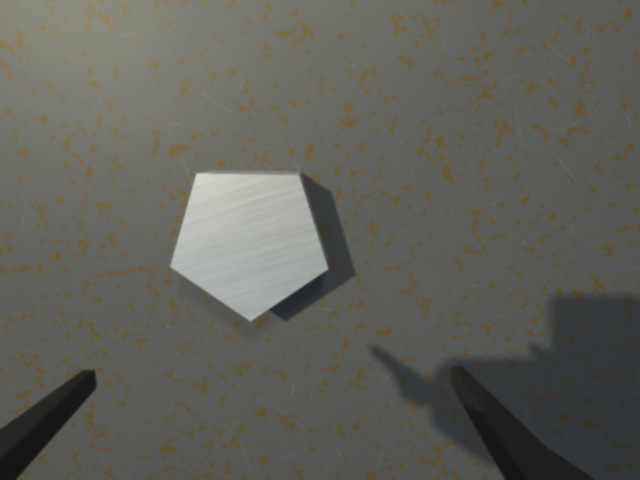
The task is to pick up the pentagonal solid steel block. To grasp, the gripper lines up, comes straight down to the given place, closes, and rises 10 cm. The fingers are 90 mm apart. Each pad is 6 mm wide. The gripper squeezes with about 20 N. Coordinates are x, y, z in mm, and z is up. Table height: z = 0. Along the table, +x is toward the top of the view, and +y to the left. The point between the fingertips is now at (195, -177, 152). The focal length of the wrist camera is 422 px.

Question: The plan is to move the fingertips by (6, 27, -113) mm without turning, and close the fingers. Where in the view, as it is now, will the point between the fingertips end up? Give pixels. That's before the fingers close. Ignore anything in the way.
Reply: (241, 248)

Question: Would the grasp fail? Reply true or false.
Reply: true

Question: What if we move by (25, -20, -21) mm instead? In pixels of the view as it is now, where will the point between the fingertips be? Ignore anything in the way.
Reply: (348, 258)

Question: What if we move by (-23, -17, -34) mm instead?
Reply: (333, 383)

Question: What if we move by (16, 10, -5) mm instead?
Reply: (235, 310)
